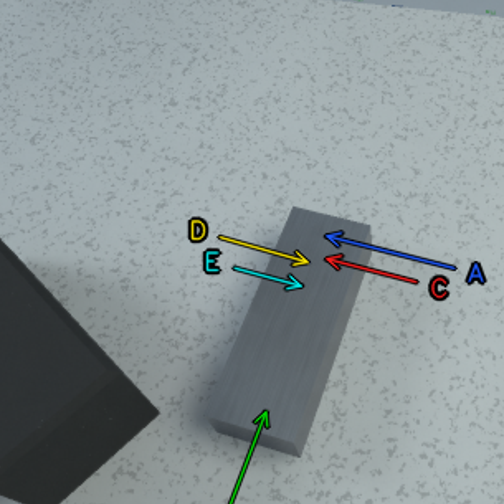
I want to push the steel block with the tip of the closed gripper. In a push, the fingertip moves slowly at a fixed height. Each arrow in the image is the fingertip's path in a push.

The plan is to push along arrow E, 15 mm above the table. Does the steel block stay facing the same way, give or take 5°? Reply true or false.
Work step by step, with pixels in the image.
The push goes from (234, 268) to (300, 285).
In the image, it goes mostly right.
The center of mass is at (296, 325).
The push's line passes above the center of mass.
Pushing right, above the center of mass, turns it clockwise.
Answer: false
